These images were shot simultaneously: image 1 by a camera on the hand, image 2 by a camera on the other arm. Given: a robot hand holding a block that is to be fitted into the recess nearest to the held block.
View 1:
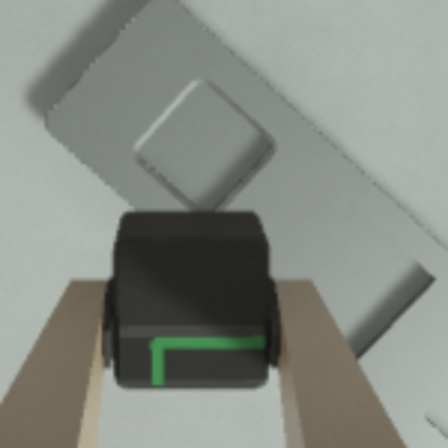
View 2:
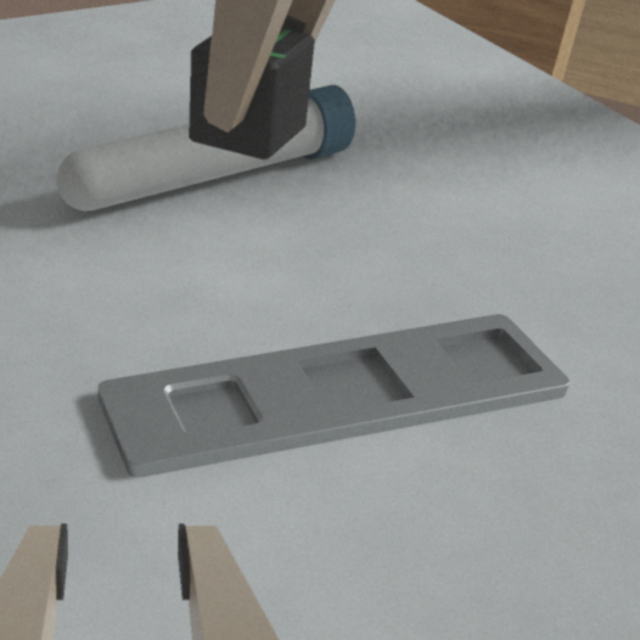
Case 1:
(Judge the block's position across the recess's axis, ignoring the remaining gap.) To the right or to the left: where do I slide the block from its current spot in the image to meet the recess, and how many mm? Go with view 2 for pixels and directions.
To the left, 4 mm

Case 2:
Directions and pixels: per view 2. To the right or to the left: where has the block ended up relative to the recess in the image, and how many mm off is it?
To the right, 4 mm

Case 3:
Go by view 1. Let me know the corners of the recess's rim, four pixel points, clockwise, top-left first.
[201, 79], [274, 146], [207, 219], [134, 153]

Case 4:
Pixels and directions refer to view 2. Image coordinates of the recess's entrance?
[212, 403]

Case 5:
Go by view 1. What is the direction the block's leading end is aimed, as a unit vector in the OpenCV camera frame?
[-0.01, -0.18, 0.98]

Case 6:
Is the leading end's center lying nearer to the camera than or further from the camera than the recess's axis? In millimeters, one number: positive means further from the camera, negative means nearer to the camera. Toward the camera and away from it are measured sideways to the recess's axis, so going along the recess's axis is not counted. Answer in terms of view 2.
-8

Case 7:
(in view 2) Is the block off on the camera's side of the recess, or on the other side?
the camera's side

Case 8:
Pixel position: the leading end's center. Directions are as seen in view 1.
[190, 277]

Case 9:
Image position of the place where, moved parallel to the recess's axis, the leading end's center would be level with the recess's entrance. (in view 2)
[224, 421]

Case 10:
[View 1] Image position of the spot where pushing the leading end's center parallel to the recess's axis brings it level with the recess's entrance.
[179, 182]

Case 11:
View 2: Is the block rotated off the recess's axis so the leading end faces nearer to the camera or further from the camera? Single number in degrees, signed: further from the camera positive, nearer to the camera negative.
+1

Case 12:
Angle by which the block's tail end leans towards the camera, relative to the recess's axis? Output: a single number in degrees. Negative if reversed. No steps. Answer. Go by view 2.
+1

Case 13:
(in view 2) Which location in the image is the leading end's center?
[247, 134]

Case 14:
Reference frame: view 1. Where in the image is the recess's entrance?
[204, 150]

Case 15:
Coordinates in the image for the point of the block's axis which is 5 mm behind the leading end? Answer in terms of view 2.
[248, 112]

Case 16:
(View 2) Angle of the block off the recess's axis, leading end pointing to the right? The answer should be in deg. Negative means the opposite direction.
+1

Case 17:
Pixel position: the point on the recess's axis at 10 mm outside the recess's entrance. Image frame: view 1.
[206, 156]

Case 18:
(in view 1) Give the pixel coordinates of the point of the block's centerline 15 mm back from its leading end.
[191, 304]

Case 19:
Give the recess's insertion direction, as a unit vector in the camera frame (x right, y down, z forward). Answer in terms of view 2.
[0.01, 0.74, 0.67]

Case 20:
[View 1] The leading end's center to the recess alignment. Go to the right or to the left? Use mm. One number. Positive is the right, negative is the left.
+5

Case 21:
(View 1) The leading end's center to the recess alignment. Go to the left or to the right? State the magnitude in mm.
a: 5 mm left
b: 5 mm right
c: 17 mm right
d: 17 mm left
b
